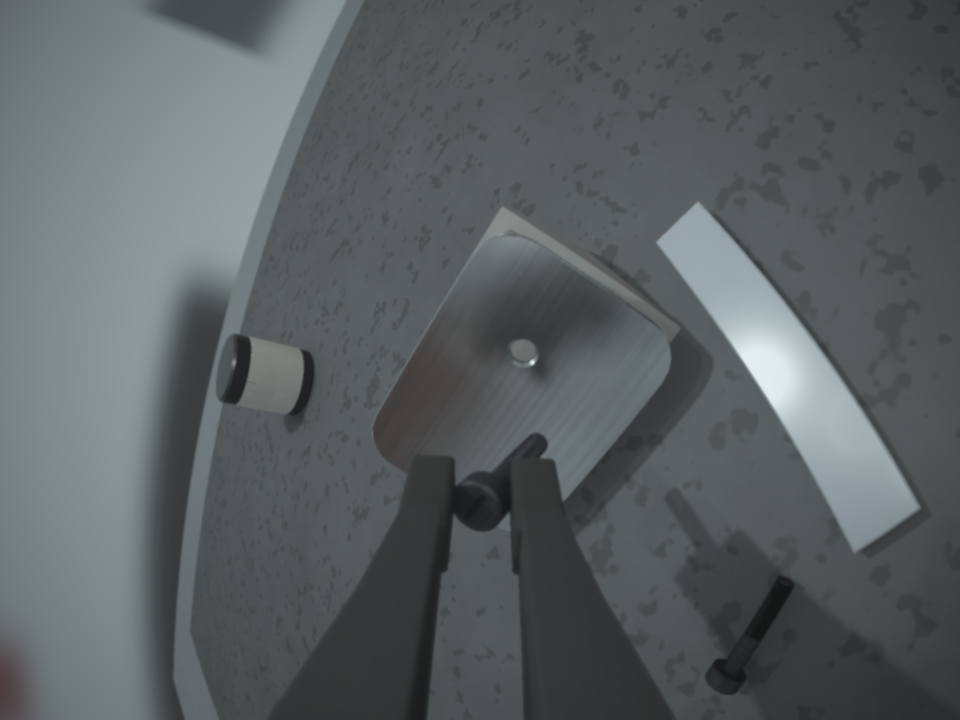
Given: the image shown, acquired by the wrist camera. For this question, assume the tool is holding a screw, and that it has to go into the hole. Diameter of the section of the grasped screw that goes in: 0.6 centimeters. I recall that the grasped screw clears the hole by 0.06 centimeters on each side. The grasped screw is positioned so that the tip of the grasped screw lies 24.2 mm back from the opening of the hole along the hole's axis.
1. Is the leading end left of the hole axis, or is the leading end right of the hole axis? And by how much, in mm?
7.7 mm right
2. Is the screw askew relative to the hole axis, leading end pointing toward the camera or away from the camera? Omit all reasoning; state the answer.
away
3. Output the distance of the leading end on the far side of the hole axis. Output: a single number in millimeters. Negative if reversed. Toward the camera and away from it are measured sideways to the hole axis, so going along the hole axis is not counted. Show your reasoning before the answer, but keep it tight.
Leading end at [537, 443], hole at [522, 352]
Gap along the axis ≈ 24.2 mm
Pushed straight in, it lands at [541, 405]
Its miss has a component of 49.1 px away from the camera
Scale that way ≈ 3.18 px/mm
Offset = 49.1 / 3.18 = 15.4 mm
Answer: +15.4
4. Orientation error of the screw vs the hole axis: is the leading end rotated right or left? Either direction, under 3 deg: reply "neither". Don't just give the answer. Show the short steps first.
Leading end at [537, 443]
30 mm back along its center line: [488, 494]
If it were straight, that would be at [529, 511]
The difference has a component of 43.9 px left
At about 4.88 px/mm, that's 43.9 / 4.88 = 9.0 mm
Its tail end leans asin(9.0 / 30) = 17° that way, so its leading end points right
Answer: right
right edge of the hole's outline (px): [535, 354]
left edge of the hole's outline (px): [510, 350]
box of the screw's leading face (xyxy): [526, 432, 548, 453]
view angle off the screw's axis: 29 deg
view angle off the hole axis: 18 deg
